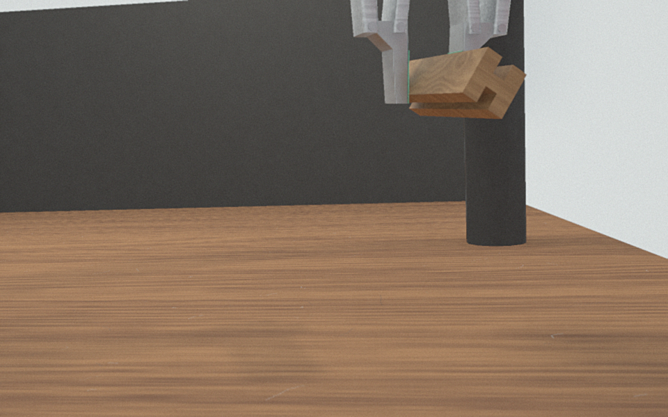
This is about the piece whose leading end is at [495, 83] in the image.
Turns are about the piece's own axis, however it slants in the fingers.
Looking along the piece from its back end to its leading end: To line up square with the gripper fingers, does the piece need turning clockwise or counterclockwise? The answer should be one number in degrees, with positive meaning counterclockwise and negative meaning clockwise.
-31

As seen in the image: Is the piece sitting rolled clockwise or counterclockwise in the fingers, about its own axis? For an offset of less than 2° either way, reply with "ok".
Clockwise
